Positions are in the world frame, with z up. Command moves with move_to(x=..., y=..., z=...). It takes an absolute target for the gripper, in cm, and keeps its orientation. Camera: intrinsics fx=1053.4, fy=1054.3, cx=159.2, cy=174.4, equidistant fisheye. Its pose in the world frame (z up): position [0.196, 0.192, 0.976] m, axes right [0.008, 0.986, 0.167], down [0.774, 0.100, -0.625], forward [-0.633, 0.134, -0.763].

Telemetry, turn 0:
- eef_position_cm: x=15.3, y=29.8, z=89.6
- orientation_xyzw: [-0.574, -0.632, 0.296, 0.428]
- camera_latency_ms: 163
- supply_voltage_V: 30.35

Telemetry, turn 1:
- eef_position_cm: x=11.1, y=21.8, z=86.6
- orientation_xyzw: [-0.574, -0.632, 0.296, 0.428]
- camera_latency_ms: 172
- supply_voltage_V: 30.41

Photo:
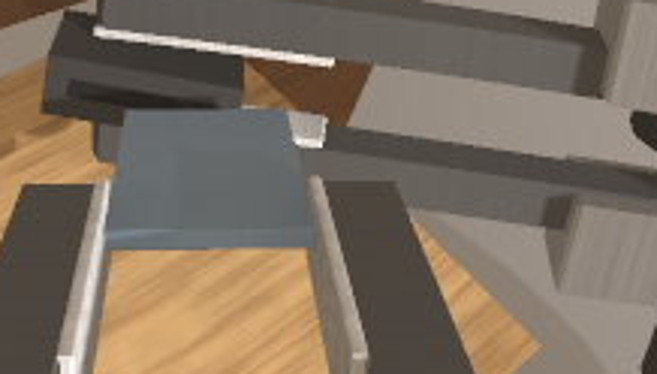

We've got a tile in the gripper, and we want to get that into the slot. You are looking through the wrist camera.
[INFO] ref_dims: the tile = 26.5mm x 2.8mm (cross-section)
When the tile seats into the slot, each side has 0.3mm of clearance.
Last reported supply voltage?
30.41 V

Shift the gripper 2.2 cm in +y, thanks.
move_to(x=11.1, y=24.0, z=86.6)

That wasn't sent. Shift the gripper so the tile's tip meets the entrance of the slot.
move_to(x=10.0, y=20.9, z=85.7)

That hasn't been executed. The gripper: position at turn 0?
x=15.3, y=29.8, z=89.6

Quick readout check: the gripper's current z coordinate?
86.6
